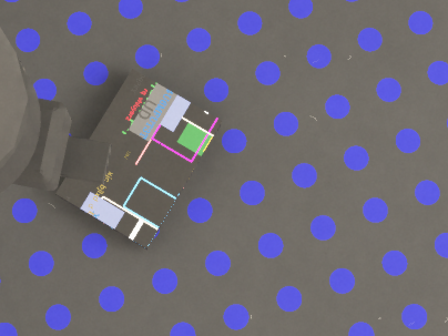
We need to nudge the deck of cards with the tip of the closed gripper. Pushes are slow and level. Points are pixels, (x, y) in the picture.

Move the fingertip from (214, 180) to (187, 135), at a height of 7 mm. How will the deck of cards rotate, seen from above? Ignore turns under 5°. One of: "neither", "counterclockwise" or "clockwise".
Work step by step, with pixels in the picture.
In the picture, it goes mostly up.
The center of mass is at (139, 159).
The push's line passes right of the center of mass.
Pushing up, right of the center of mass, turns it counterclockwise.
Answer: counterclockwise
